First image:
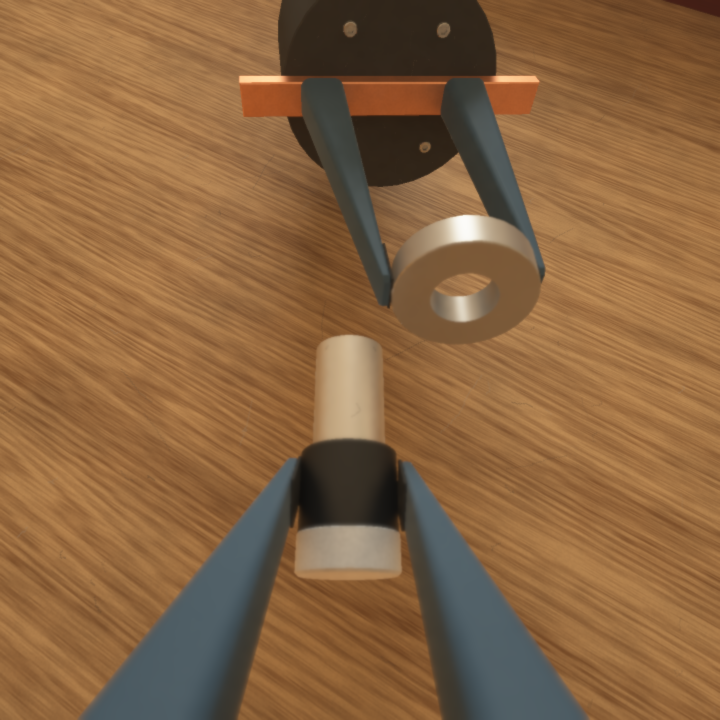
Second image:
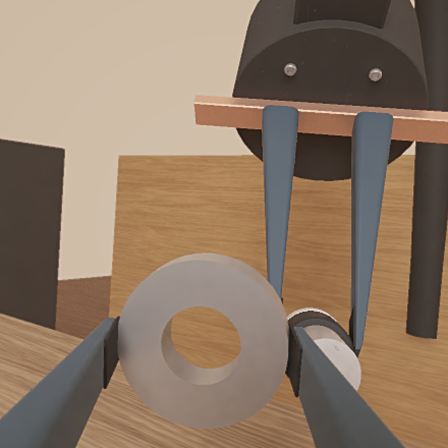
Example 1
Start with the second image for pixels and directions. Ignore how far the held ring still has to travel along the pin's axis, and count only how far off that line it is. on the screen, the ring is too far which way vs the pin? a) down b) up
b

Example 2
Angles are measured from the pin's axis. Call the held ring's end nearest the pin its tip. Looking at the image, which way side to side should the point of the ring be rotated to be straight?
Left

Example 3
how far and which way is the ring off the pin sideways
28.0 mm left

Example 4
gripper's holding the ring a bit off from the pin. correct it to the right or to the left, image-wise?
to the right

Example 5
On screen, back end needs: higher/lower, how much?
Higher, 10°

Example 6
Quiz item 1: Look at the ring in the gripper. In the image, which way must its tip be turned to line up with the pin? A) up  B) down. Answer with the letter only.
B
